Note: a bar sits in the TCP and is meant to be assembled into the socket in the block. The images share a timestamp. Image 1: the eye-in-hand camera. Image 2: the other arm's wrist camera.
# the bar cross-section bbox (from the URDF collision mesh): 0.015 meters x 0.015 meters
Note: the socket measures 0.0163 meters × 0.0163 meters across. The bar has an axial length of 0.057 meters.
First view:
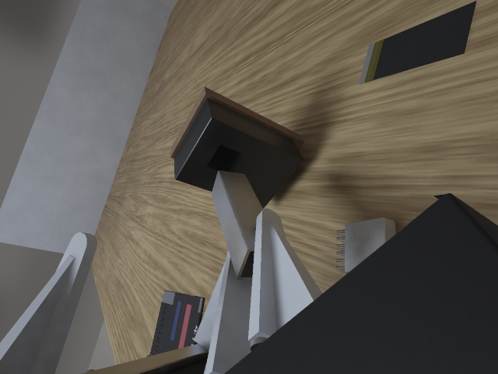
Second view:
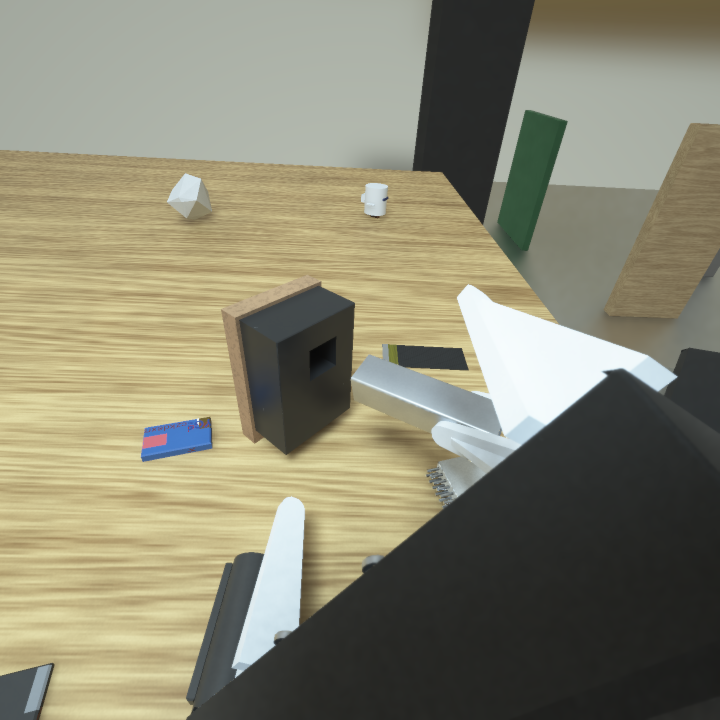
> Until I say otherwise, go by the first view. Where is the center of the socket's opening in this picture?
(225, 160)
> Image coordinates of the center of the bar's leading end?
(228, 184)
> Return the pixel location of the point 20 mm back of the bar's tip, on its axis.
(237, 207)
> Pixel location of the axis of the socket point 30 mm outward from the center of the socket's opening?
(234, 196)
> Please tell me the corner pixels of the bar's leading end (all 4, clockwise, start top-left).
(218, 170), (246, 174), (238, 198), (210, 195)
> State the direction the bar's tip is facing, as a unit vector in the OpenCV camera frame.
[-0.26, -0.52, 0.82]
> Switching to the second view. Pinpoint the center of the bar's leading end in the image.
(361, 377)
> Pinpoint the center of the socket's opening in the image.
(323, 358)
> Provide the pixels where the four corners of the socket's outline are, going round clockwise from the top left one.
(309, 351), (336, 336), (335, 365), (310, 381)
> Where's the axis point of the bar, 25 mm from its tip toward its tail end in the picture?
(417, 399)
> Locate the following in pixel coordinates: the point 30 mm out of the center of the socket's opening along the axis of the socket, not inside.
(375, 389)
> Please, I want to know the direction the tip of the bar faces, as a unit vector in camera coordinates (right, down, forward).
[-0.86, -0.33, 0.40]
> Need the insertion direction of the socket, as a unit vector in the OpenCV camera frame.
[-0.75, -0.42, 0.50]
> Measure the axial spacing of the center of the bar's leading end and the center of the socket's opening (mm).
22
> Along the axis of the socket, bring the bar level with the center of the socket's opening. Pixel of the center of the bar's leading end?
(323, 354)
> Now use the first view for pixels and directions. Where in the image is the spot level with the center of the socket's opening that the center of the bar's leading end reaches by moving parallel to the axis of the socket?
(222, 159)
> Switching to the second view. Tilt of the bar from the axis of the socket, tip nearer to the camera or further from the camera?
Nearer
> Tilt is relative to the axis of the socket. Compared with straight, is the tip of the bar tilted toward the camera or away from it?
The tip is tilted 6° toward the camera.
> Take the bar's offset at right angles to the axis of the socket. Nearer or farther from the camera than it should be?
nearer
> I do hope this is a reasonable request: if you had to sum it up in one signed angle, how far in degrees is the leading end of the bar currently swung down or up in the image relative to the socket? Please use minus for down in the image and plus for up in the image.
-8°
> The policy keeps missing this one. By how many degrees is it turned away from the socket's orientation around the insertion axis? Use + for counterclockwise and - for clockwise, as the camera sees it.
13°
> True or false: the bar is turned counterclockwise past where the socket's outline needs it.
True
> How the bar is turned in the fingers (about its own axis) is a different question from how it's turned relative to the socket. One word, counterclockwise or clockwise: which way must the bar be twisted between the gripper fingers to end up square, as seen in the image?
clockwise
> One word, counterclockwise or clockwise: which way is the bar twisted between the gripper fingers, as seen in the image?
counterclockwise
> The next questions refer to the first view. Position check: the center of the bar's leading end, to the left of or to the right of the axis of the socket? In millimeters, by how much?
2 mm left
